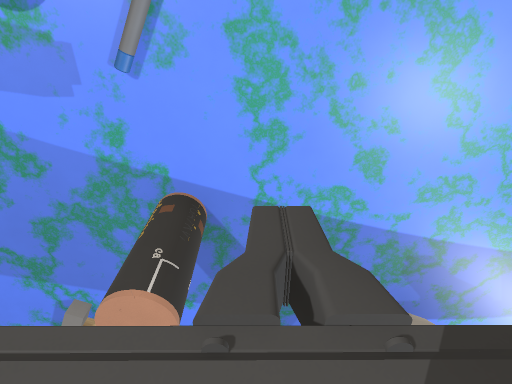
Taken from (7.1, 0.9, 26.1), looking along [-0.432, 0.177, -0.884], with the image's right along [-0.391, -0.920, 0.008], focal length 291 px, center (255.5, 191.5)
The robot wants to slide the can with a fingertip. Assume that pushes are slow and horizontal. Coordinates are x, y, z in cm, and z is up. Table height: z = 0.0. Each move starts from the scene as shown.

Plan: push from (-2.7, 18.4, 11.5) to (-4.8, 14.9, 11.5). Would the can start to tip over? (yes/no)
yes

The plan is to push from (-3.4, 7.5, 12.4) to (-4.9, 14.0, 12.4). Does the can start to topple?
Yes
